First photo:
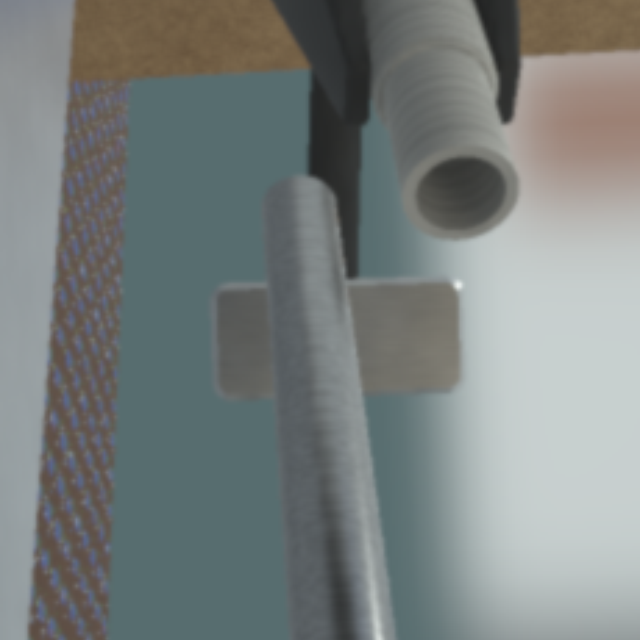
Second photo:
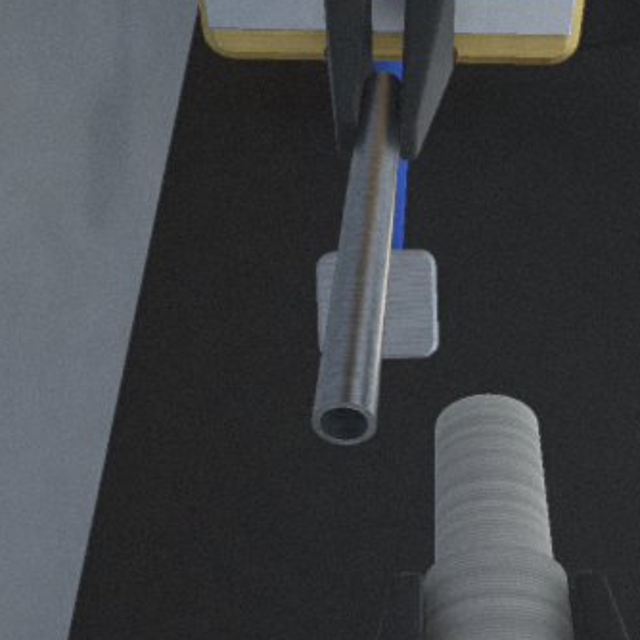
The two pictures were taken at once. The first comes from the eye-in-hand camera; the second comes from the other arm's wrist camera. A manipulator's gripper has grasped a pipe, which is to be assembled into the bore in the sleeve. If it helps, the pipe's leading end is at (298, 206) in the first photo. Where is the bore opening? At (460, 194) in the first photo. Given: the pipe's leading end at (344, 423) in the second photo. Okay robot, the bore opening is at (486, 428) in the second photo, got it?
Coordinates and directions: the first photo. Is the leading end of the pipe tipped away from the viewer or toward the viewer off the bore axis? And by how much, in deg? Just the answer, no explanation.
0 deg
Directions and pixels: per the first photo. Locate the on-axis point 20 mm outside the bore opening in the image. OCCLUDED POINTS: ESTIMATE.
(485, 290)
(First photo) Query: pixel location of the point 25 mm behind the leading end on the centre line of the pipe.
(311, 331)
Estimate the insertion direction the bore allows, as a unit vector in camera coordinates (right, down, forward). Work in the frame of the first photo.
[-0.03, -0.64, 0.76]
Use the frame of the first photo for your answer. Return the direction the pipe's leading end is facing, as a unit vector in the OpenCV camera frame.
[-0.04, -0.64, 0.76]
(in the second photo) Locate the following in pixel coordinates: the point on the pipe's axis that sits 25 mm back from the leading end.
(357, 311)
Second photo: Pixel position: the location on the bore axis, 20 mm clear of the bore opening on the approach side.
(481, 336)
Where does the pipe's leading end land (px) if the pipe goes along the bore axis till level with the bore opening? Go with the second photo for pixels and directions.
(344, 424)
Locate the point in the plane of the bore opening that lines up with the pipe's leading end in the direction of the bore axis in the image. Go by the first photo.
(298, 205)
